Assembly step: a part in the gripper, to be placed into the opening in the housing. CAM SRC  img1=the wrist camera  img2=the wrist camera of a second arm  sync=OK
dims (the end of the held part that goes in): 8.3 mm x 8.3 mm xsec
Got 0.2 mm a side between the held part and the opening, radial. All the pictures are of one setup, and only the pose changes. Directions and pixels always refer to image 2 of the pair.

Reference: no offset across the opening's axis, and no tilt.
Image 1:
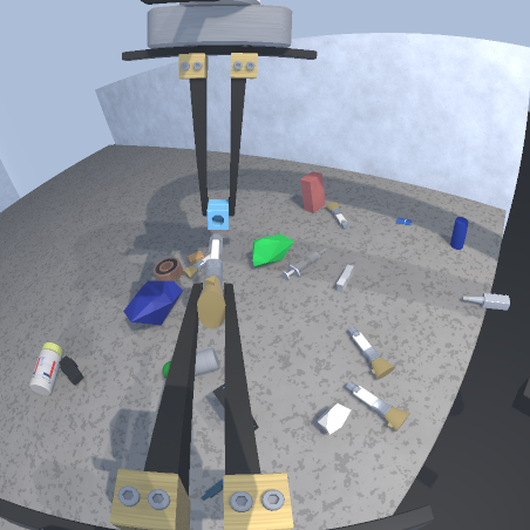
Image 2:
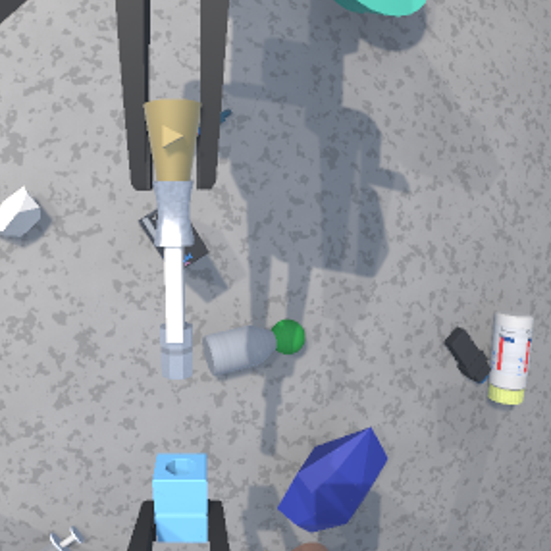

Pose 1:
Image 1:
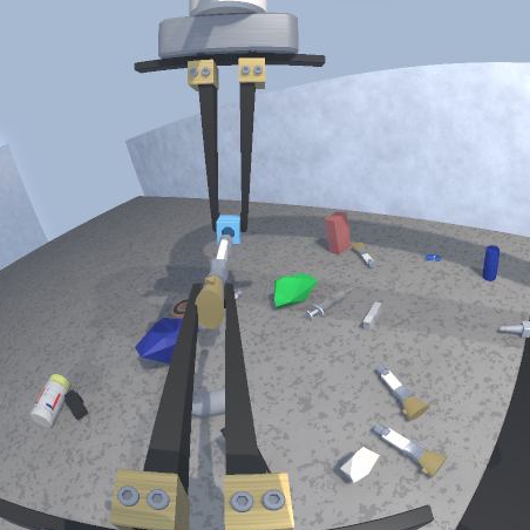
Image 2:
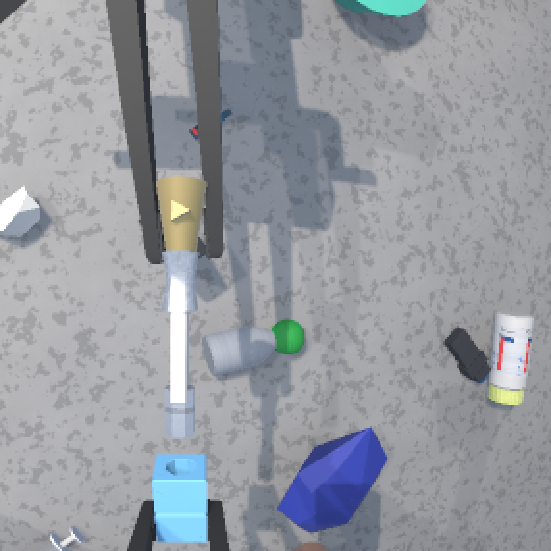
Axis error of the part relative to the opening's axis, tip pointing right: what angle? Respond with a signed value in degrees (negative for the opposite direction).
-1.9
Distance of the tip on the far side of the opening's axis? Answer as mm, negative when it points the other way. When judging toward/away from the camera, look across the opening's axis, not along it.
1.4

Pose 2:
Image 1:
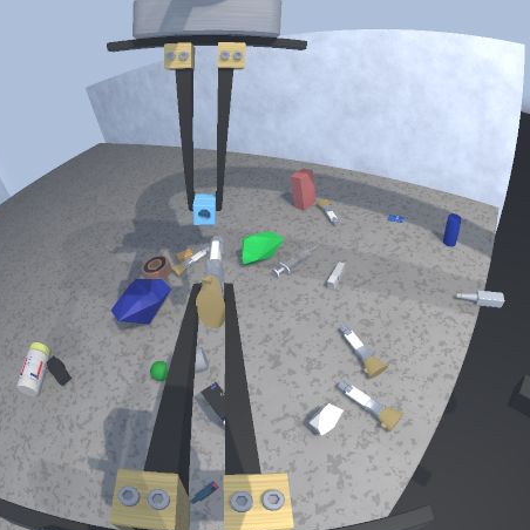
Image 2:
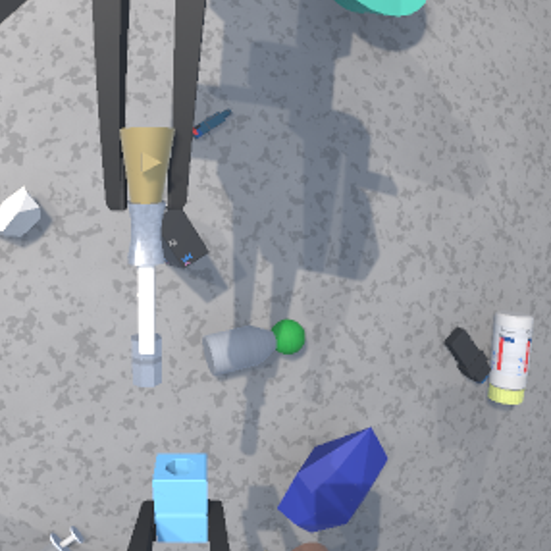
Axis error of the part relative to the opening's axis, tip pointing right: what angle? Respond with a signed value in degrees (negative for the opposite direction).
-1.9
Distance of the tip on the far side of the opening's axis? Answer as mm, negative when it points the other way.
8.7

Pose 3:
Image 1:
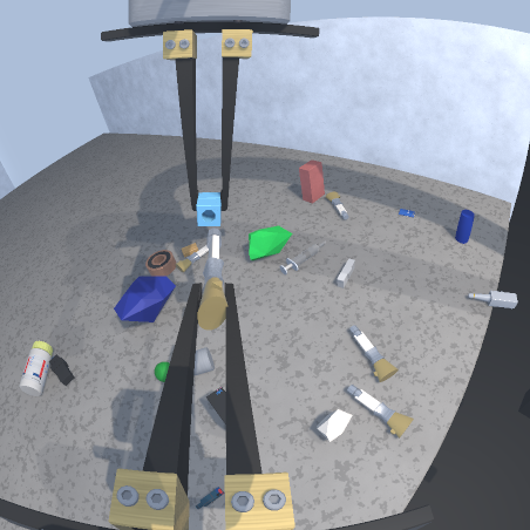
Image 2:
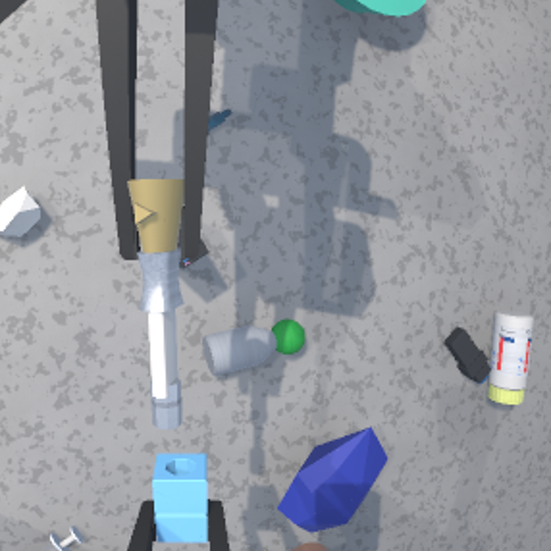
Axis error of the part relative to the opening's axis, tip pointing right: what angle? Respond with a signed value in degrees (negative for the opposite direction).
0.5
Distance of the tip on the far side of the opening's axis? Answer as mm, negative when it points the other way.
7.6

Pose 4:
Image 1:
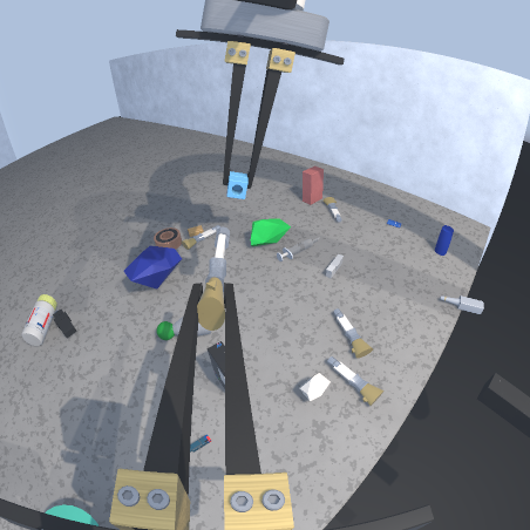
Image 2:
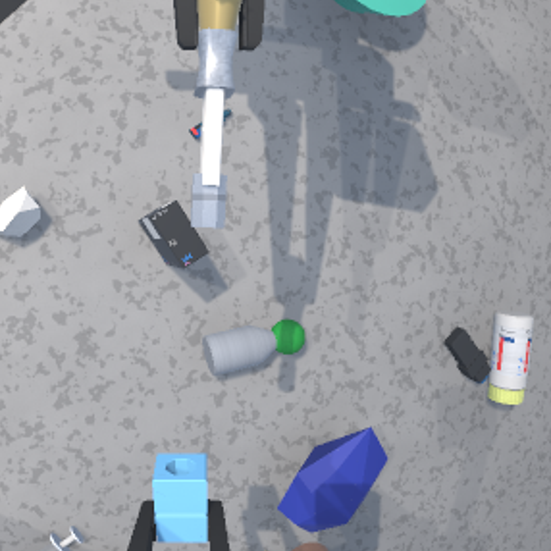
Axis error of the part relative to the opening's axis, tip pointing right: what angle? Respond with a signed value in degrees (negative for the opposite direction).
-2.5
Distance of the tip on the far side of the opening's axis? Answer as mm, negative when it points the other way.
3.6

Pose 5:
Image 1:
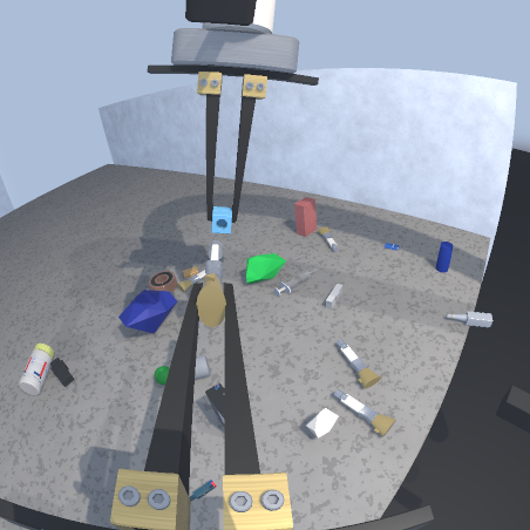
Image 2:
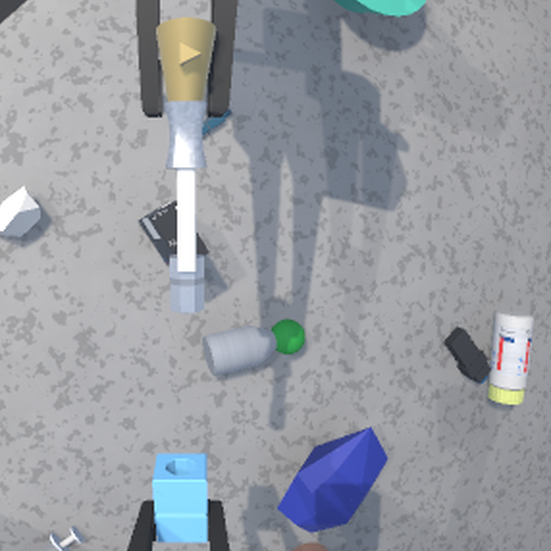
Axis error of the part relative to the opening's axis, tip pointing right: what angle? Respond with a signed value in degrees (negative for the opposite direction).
0.0
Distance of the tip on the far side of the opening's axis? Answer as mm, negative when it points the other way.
-2.6
